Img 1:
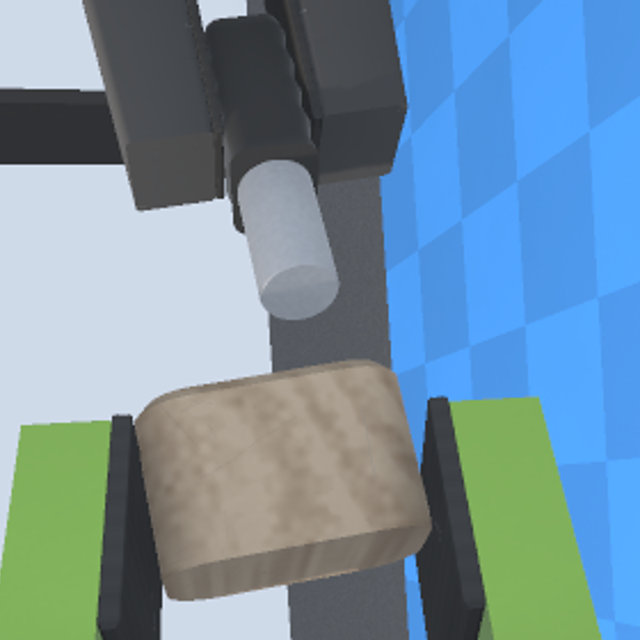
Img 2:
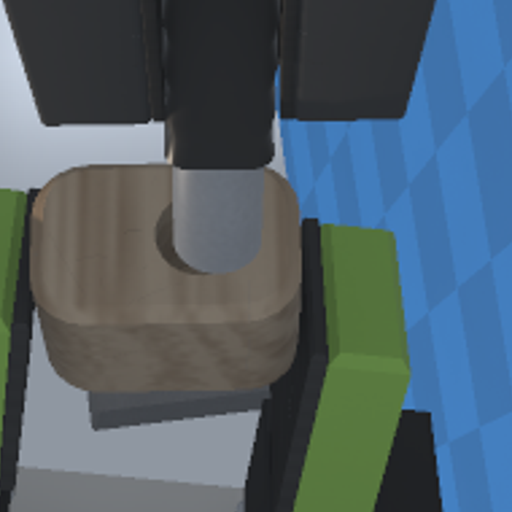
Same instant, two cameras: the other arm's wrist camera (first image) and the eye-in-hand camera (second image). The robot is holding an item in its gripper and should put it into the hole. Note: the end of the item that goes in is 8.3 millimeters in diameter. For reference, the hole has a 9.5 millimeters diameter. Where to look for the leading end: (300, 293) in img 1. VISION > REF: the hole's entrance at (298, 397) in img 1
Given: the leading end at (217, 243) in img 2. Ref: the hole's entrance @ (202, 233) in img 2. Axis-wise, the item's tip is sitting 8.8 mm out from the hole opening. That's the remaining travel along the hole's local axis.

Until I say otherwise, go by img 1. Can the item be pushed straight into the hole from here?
No. Swing the item's rear end 16° to the near side, pivoting on its leading end. Move the item 2.5 mm left and 5.6 mm to the far side. Then guide it straight in.
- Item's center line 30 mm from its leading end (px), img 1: (253, 101)
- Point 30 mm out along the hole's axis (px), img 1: (244, 149)
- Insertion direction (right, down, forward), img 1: [0.20, 0.96, -0.21]
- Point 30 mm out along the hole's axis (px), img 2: (192, 65)
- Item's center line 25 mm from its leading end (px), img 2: (220, 35)
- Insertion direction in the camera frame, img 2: [0.04, 0.43, 0.90]
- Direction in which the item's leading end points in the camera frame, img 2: [0.00, 0.66, 0.75]
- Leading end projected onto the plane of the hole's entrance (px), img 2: (219, 285)
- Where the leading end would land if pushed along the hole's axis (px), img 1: (317, 372)
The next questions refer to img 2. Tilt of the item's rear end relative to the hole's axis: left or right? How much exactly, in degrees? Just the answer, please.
Right, 2°
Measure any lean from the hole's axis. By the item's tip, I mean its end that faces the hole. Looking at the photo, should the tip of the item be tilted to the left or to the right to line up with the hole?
To the right.
